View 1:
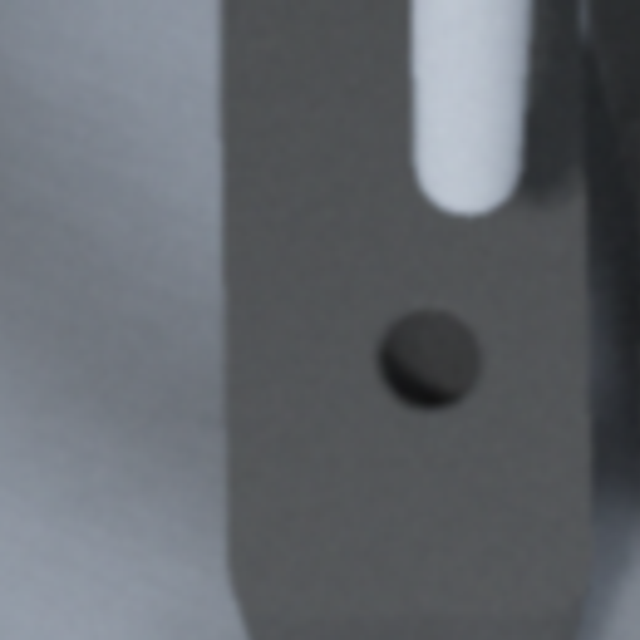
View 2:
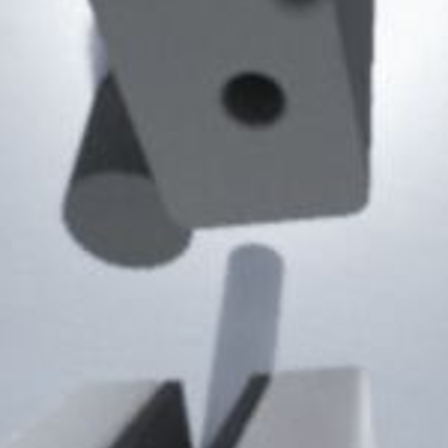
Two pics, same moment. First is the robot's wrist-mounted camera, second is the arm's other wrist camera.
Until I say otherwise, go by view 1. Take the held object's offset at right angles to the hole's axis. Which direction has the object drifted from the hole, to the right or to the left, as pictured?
It has drifted to the right.

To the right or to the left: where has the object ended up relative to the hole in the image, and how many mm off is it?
To the right, 2.5 mm

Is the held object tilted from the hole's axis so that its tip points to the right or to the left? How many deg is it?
0°

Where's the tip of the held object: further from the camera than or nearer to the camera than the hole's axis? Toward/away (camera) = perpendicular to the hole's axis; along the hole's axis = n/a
nearer

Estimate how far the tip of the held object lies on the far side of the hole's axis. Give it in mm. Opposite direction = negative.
-1.0

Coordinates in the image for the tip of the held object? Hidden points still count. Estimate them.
[467, 169]

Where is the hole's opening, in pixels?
[430, 355]

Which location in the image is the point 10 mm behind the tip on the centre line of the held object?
[470, 69]

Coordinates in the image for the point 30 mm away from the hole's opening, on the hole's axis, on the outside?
[426, 124]

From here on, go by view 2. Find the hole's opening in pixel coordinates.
[253, 101]

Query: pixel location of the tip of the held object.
[256, 259]

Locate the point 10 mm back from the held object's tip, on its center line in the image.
[248, 326]

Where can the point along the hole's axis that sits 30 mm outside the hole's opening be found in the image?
[228, 273]

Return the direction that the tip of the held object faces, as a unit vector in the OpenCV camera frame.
[0.00, -0.79, 0.62]

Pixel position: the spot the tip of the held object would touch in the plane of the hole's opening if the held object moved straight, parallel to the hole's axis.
[275, 106]

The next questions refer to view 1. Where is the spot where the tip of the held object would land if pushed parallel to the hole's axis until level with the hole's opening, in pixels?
[463, 369]
